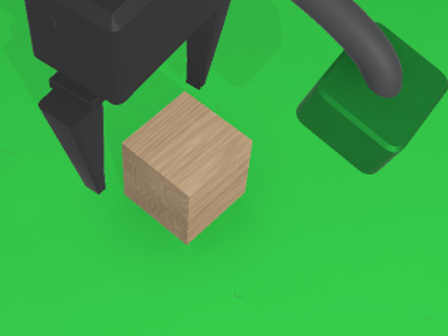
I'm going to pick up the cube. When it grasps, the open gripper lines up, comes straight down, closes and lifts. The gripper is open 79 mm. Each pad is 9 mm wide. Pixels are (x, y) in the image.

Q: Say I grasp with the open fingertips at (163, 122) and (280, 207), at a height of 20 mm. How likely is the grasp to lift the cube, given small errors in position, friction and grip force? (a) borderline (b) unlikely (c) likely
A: c
